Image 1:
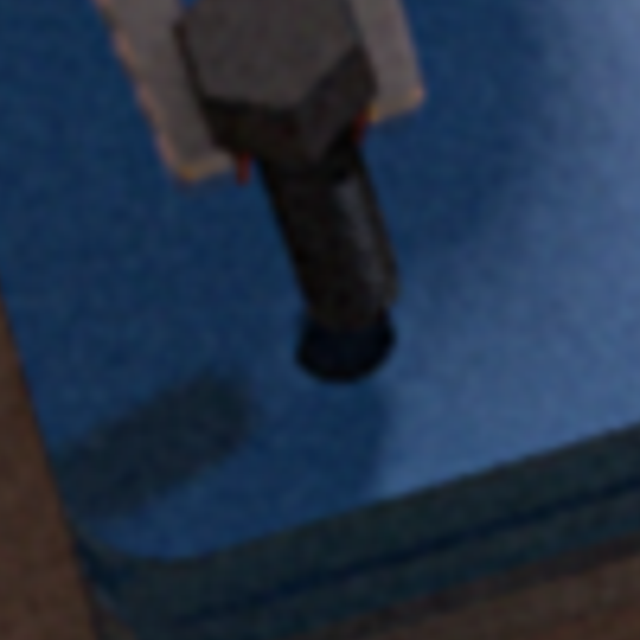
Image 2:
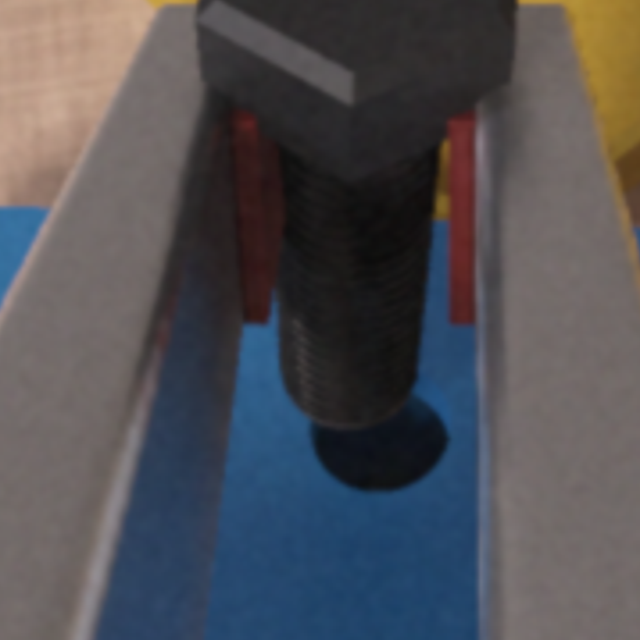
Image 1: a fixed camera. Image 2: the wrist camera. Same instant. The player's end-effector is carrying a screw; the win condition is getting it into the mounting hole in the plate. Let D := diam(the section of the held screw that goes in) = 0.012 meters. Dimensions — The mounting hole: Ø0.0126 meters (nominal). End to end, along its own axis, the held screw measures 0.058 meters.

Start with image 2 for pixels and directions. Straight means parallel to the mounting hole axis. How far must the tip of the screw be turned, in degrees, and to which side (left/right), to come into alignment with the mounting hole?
3 degrees, right
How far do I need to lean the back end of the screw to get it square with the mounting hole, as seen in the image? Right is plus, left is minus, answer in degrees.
-3°
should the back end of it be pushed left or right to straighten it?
left
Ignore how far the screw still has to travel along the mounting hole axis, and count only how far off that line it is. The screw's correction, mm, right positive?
2.2 mm
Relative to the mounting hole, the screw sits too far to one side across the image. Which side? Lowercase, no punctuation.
left
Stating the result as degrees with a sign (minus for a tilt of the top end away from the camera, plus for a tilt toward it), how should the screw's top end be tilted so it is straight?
-2°
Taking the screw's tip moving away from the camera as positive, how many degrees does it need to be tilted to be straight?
-2°
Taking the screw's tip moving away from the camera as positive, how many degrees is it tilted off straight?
2°
